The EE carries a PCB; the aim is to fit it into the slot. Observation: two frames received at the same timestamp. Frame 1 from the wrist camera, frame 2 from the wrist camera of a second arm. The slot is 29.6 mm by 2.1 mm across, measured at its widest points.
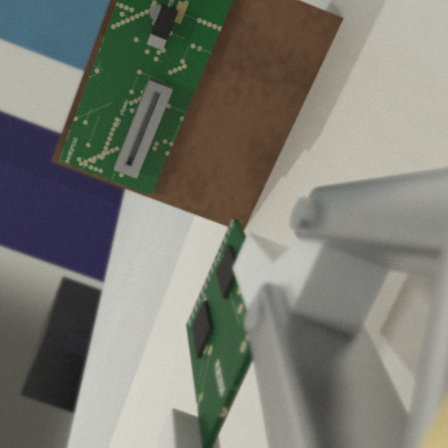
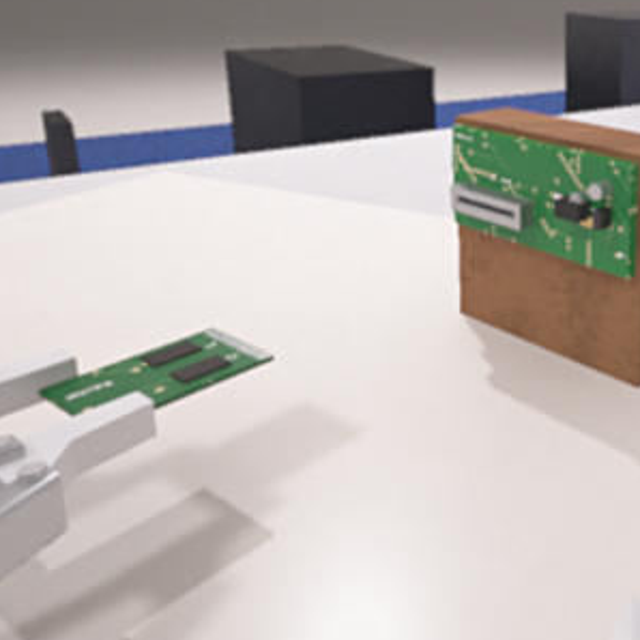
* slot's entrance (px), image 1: [142, 130]
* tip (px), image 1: [211, 272]
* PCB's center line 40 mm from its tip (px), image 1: [235, 363]
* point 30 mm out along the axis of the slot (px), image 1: [140, 155]
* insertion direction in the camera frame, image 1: [0.02, -0.27, 0.96]
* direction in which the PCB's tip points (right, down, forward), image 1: [0.00, -0.19, 0.98]
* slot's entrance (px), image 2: [483, 207]
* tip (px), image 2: [243, 343]
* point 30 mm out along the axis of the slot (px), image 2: [416, 227]
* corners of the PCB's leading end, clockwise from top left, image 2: [213, 326], [274, 354], [274, 360], [214, 332]
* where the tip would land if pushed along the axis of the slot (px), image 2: [479, 259]
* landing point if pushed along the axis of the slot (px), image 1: [192, 157]
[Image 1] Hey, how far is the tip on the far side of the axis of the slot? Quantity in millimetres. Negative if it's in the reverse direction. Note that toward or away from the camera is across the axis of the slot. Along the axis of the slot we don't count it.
+11.5
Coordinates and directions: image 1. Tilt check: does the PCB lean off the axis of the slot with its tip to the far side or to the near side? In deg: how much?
far side, 5°
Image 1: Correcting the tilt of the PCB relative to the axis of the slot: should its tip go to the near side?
yes
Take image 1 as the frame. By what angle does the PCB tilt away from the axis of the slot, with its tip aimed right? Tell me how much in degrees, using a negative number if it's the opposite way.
-1
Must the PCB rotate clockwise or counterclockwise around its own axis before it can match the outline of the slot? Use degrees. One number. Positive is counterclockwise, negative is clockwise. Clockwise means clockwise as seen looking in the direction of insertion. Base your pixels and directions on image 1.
0
